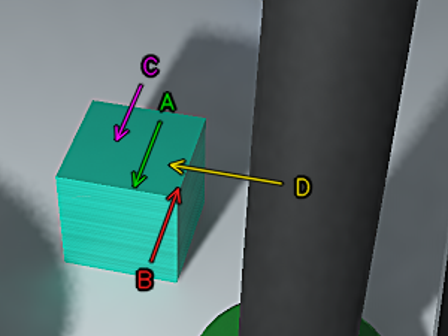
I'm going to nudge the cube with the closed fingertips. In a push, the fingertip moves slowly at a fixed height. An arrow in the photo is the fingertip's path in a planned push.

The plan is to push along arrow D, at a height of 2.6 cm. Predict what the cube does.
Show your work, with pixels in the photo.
The push goes from (281, 183) to (170, 165).
In the photo, it goes mostly left.
The center of mass is at (134, 191).
The push's line passes above the center of mass.
Pushing left, above the center of mass, turns it counterclockwise.
Answer: It slides, and turns counterclockwise by about 30° (seen from above).
